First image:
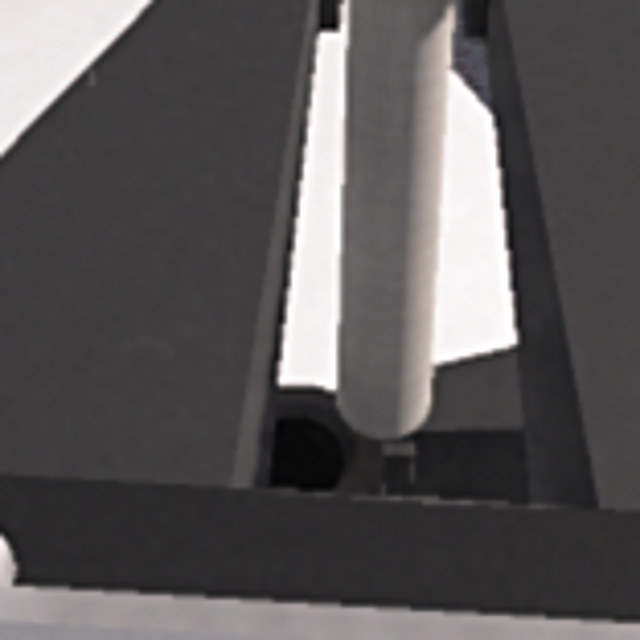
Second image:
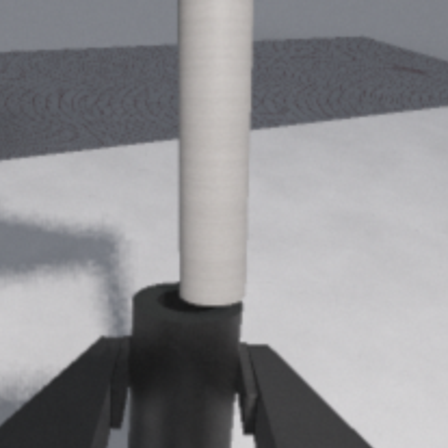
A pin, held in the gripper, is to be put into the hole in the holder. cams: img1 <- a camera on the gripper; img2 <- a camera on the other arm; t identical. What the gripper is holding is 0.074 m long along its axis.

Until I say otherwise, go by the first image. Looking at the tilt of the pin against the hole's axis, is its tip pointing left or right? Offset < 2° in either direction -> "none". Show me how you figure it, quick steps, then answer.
Tip at x=382, y=393
30 mm back along its center line: x=392, y=175
If it were straight, that would be at x=393, y=165
The difference has a component of 1.0 px left
At about 9.17 px/mm, that's 1.0 / 9.17 = 0.1 mm
Its tail end leans asin(0.1 / 30) = 0° that way
Final answer: none
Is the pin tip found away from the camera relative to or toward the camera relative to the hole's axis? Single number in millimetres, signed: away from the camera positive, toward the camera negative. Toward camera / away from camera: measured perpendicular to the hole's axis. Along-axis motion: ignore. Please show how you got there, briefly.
The first image: tip at x=382, y=393, hole at x=294, y=460
The second image: tip at x=212, y=293, hole at x=187, y=300
Let g be the gap along the axis, d the offset away from the first image's camera, and s the offset to the right in the first image
s ≈ 9.8 mm
In the first image it looks 6.2 mm out along the axis: 0.66 g + 0.75 d - 0.04 s = 6.2
In the second image it looks 1.5 mm out along the axis: 0.93 g - 0.36 s = 1.5
Solving: g = 5.4 mm, d = 4.0 mm
Final answer: 4.0
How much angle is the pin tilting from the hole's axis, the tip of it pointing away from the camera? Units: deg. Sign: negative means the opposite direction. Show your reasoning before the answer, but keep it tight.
If it were straight, the pin would be seen about 44° from end-on
It's seen about 41° from end-on
Its tail end leans 44 - 41 = 3° toward the camera, so its tip points away from the camera
Final answer: 3
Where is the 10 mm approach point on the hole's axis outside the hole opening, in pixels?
x=296, y=386
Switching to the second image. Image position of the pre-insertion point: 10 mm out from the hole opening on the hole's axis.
x=190, y=248
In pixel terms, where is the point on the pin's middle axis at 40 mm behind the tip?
x=215, y=39
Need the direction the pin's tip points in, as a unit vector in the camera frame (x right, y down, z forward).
[0.01, 0.97, 0.25]
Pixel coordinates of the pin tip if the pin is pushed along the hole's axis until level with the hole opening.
x=210, y=323
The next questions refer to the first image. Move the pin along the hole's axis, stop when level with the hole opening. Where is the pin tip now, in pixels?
x=381, y=432
